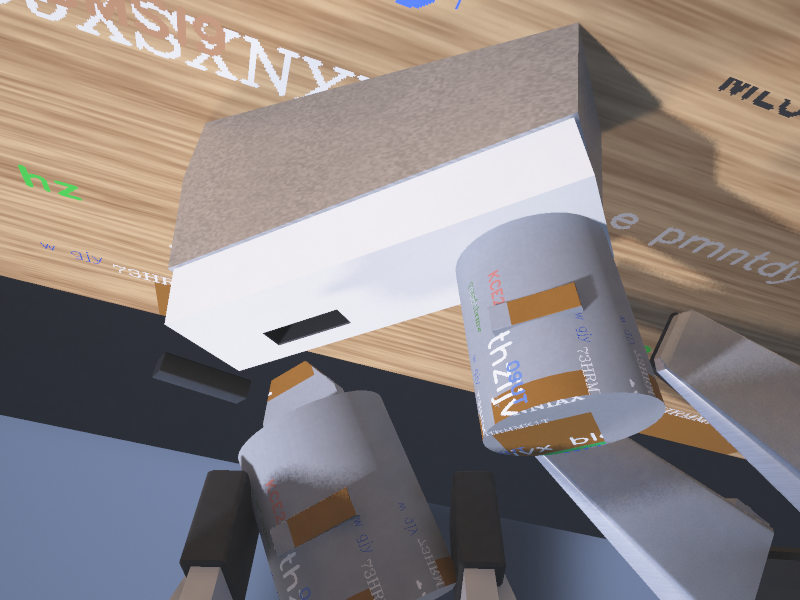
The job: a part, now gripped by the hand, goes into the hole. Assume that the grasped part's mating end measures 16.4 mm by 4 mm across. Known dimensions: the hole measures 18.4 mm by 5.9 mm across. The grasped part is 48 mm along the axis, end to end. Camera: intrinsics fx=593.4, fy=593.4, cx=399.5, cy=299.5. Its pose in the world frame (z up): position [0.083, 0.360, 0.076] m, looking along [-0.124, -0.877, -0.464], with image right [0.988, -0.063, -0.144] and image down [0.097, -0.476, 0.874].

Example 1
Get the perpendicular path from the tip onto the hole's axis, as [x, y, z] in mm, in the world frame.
[2.1, -5.3, 0.0]

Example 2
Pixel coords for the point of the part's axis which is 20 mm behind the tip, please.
[323, 462]

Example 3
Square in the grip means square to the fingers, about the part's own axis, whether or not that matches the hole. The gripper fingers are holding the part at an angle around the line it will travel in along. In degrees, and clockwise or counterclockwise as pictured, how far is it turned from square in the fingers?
21 degrees, counterclockwise

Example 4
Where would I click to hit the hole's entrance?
[306, 328]

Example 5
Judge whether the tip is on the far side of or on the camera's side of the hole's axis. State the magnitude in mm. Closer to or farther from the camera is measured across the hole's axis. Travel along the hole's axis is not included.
4.7 mm to the camera's side

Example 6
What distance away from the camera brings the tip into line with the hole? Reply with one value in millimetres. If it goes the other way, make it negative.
+4.7

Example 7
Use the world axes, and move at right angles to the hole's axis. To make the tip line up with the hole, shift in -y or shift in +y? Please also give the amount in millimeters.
5.3 mm -y

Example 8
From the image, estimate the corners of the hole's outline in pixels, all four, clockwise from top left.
[264, 333], [336, 310], [349, 322], [279, 344]

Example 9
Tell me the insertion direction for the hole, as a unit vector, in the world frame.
[-0.23, -0.09, -0.97]

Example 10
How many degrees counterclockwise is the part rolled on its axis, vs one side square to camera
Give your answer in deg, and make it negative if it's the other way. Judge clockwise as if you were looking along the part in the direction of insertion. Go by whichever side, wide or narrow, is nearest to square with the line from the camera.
+22

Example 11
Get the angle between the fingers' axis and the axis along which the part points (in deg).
31

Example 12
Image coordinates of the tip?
[290, 372]

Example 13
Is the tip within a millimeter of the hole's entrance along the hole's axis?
no

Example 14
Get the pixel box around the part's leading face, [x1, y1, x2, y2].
[271, 360, 309, 382]

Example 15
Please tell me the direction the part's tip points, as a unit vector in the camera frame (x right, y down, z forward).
[-0.39, -0.78, 0.48]

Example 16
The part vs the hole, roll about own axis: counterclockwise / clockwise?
clockwise

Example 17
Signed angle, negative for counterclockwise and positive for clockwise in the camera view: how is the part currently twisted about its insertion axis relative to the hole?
2°

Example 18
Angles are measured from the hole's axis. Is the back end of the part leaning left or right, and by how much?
Right, 19°

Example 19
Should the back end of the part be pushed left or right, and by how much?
Left, 19°
